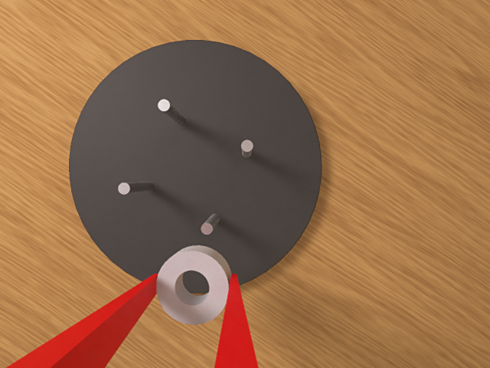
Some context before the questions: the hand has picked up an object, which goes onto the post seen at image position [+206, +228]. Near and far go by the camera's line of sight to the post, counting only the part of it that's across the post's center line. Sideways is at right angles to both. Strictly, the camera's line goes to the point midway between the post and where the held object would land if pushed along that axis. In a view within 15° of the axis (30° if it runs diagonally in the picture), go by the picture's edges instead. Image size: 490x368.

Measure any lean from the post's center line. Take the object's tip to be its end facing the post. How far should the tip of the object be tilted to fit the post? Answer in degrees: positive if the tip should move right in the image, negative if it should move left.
-4.8°

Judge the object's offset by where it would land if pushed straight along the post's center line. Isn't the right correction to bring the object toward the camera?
Yes
